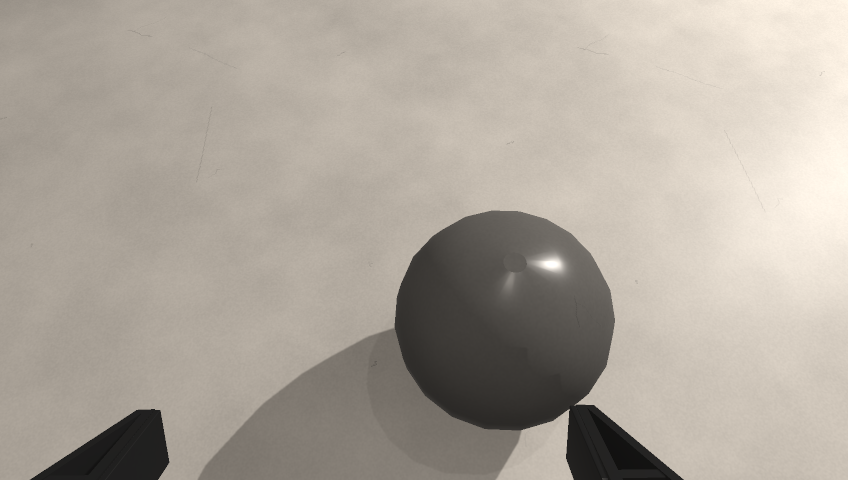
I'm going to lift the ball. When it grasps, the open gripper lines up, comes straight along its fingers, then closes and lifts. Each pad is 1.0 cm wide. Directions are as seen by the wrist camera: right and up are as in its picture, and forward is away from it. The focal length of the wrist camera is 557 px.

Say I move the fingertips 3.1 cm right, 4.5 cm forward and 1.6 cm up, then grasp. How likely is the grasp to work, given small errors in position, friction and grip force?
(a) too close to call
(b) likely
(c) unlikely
a
